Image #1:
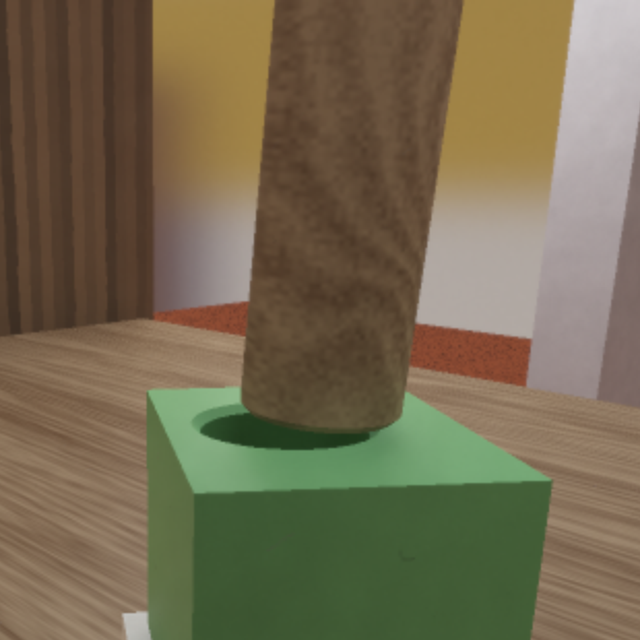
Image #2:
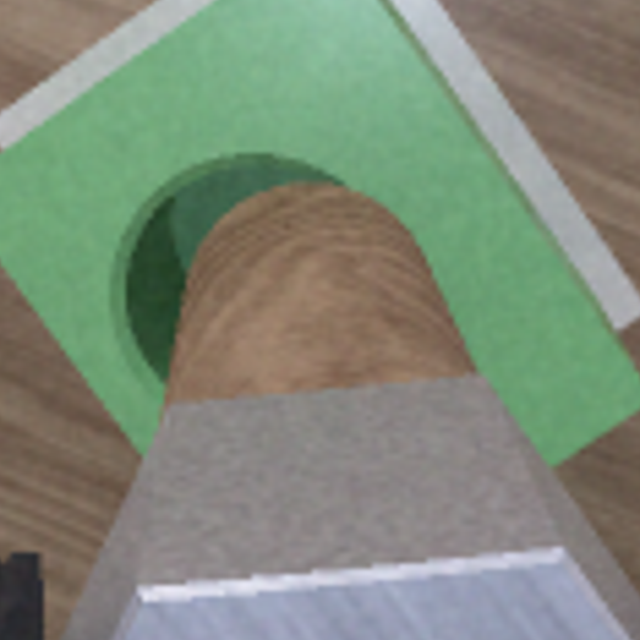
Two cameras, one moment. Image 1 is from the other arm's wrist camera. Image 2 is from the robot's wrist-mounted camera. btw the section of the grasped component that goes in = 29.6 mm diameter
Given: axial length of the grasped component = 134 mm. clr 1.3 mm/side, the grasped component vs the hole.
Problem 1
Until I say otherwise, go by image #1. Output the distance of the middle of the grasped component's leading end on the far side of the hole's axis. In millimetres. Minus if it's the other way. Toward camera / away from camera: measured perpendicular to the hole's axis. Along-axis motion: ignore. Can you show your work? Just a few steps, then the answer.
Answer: Image #1: tip at [318, 412], hole at [284, 423]
Image #2: tip at [309, 303], hole at [254, 298]
Let g be the gap along the axis, d the offset away from image #1's camera, and s the offset to the right in image #1
s ≈ 6.3 mm
In image #1 it looks 2.4 mm out along the axis: 0.97 g + 0.25 d = 2.4
In image #2 it looks -1.4 mm out along the axis: 0.22 g - 0.78 d - 0.59 s = -1.4
Solving: g = 3.0 mm, d = -2.1 mm
Answer: -2.1
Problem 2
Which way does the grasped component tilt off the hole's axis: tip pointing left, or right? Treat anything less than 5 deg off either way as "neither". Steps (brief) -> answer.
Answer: Tip at [318, 412]
50 mm back along its center line: [352, 126]
If it were straight, that would be at [334, 126]
The difference has a component of 17.4 px right
At about 6.06 px/mm, that's 17.4 / 6.06 = 2.9 mm
Its rear end leans asin(2.9 / 50) = 3° that way, so its tip points left
Answer: neither
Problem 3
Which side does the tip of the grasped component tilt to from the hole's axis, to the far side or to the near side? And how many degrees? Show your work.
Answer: If it were straight, the grasped component would be seen about 76° from end-on
It's seen about 75° from end-on
Its rear end leans 76 - 75 = 1° to the near side, so its tip points to the far side
Answer: Far side, 1 deg
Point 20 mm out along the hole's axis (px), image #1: [288, 318]
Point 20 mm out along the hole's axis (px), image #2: [243, 336]
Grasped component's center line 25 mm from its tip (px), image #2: [315, 354]
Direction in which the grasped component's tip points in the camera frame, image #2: [-0.03, -0.13, 0.99]
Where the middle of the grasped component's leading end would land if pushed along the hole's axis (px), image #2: [310, 298]
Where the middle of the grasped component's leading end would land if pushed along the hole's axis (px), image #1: [318, 427]
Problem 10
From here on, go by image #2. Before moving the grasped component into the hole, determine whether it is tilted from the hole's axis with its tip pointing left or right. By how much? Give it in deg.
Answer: Left, 4 deg
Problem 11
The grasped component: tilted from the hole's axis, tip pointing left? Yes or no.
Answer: Yes
